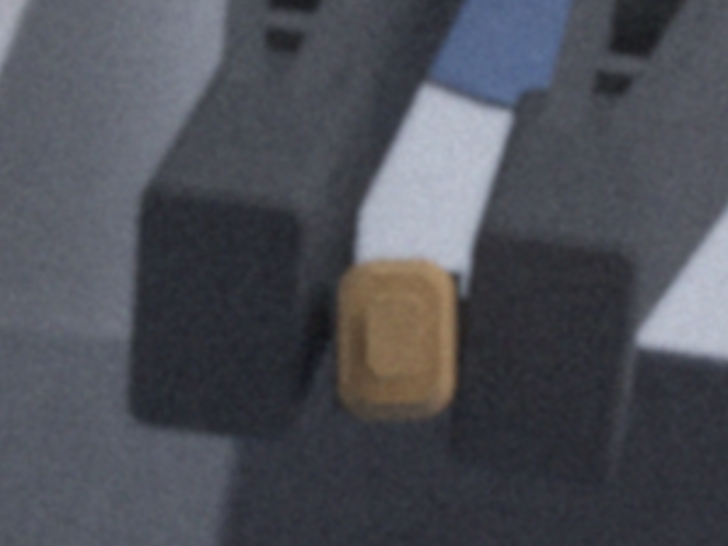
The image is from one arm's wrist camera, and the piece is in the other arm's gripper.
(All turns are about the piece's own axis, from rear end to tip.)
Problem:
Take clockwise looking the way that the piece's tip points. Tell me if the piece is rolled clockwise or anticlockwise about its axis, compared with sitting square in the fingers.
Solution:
Clockwise

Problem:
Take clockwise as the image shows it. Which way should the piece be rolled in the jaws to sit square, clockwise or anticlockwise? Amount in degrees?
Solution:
Clockwise, 9 deg

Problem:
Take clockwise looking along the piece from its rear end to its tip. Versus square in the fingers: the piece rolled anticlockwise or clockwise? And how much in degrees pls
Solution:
Clockwise, 9 deg
